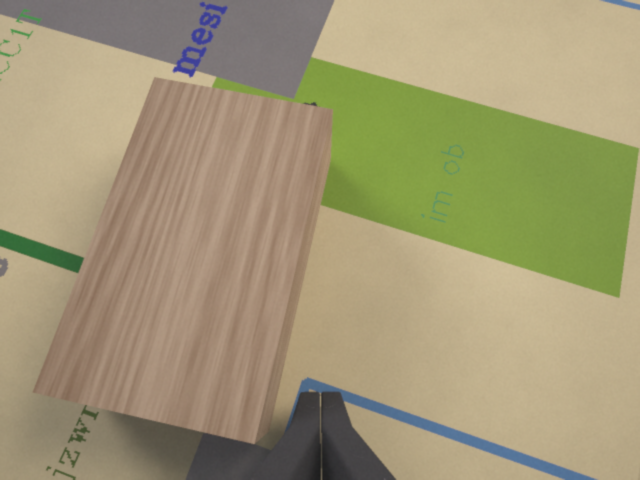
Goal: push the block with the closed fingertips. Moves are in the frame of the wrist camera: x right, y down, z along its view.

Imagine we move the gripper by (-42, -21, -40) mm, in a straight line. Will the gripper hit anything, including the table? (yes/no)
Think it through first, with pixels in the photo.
Path of the gripper's tip: (320, 424) to (131, 401)
Height above the table: 8 mm to 53 mm
After 10 mm, a finger hits the block at (259, 415).
Answer: yes
